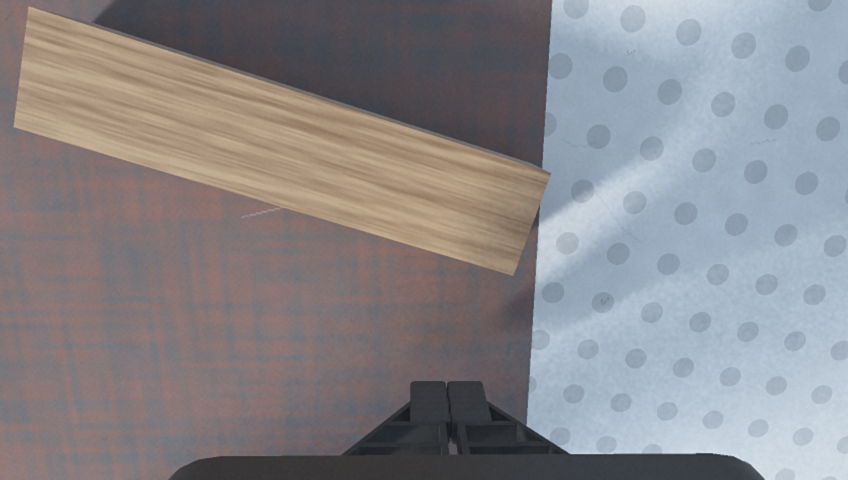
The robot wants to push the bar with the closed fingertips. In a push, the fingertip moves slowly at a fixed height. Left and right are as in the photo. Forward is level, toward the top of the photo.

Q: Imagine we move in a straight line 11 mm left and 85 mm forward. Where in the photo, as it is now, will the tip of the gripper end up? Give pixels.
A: [405, 83]

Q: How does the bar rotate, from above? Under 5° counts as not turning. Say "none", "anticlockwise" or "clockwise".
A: anticlockwise

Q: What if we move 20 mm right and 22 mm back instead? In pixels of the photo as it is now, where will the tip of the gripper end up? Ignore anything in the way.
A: [513, 455]

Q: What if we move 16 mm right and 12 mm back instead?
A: [498, 428]
